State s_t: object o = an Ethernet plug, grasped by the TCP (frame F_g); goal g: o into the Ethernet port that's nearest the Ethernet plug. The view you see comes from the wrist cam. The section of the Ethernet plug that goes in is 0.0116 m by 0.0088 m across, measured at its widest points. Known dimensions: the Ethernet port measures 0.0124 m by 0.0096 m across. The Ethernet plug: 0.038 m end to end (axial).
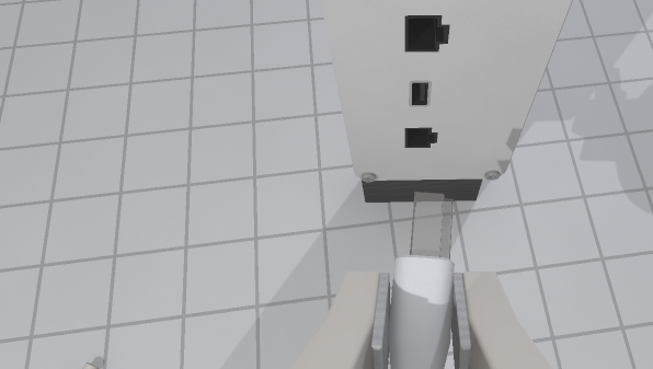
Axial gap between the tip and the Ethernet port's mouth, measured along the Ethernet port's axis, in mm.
44 mm
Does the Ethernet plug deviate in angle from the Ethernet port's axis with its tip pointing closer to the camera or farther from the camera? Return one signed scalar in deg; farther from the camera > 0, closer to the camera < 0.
-4
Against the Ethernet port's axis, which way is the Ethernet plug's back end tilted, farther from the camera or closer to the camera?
farther
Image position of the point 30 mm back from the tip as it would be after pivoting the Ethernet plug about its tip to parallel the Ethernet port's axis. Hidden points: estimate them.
(434,332)
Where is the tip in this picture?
(429,200)
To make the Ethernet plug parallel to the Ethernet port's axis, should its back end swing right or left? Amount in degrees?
right, 6°
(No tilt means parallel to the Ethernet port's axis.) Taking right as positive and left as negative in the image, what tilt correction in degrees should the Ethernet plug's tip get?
-6°
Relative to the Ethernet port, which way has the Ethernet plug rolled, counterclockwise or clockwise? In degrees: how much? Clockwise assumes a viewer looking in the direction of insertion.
counterclockwise, 2°
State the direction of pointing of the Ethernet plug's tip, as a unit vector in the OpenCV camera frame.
[0.07, -0.93, 0.35]
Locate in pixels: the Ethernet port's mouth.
(422,34)
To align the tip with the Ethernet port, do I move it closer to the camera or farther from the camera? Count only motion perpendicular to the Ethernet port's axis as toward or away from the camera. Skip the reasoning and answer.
closer
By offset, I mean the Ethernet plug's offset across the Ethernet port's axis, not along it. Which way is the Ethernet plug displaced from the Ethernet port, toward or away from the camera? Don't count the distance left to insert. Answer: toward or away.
away
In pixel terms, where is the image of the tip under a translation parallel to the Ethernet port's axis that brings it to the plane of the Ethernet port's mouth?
(423,48)
